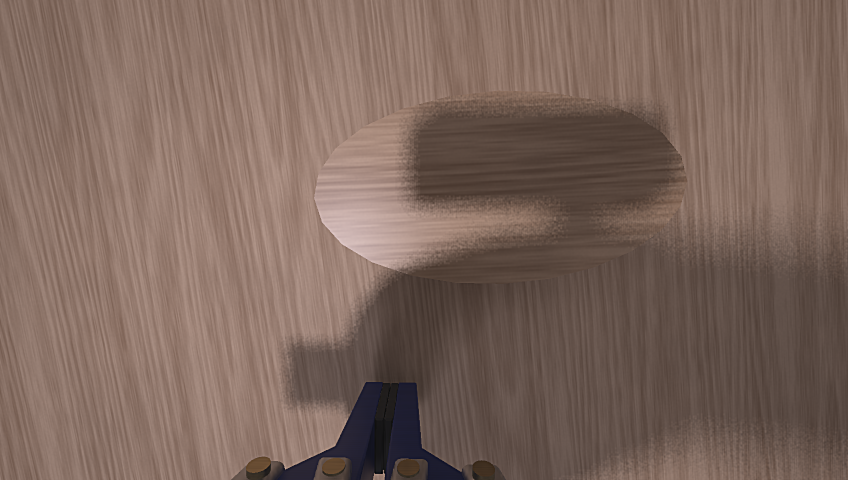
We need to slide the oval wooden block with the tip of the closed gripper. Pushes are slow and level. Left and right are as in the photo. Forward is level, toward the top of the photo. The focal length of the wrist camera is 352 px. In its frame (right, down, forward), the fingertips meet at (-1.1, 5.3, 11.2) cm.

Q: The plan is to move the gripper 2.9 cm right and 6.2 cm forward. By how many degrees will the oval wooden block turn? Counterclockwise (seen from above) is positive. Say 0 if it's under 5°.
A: 0

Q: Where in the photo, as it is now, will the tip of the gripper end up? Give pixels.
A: (483, 211)

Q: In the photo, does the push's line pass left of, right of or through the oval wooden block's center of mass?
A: Through it
